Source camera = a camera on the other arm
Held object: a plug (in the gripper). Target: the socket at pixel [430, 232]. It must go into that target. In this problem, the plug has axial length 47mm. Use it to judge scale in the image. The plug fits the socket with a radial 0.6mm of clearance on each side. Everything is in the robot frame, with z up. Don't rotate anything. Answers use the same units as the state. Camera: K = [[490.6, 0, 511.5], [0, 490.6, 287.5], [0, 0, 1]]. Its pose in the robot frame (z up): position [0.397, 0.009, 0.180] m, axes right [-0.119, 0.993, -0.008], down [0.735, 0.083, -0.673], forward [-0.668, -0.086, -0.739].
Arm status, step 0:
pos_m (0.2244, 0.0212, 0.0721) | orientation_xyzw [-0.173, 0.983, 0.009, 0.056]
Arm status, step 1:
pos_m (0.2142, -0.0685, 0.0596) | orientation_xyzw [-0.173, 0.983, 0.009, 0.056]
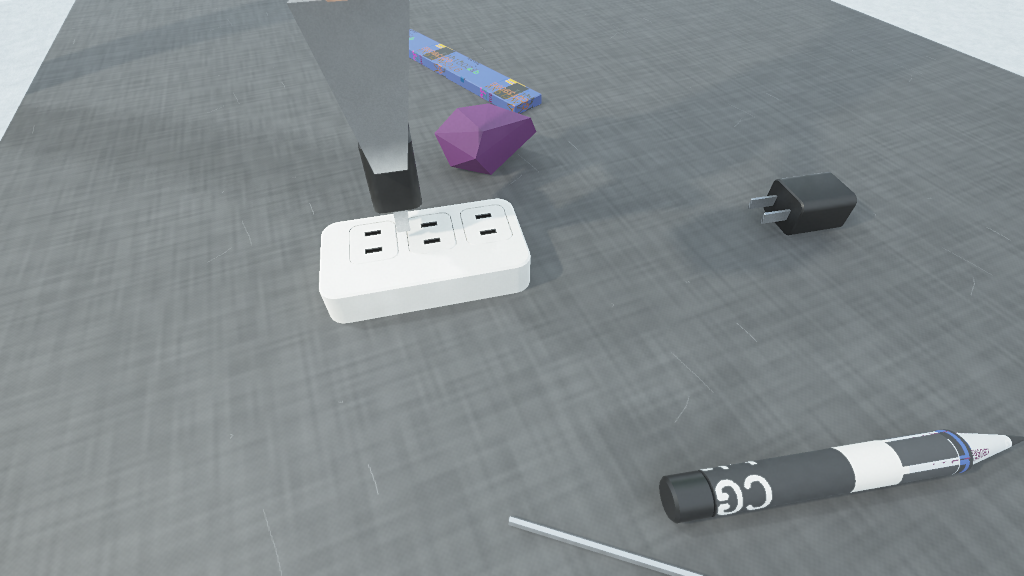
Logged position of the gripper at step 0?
(0.2244, 0.0212, 0.0721)
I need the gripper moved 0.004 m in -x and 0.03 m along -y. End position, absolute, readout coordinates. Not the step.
(0.2102, -0.0985, 0.0596)
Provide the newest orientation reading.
[-0.173, 0.983, 0.009, 0.056]
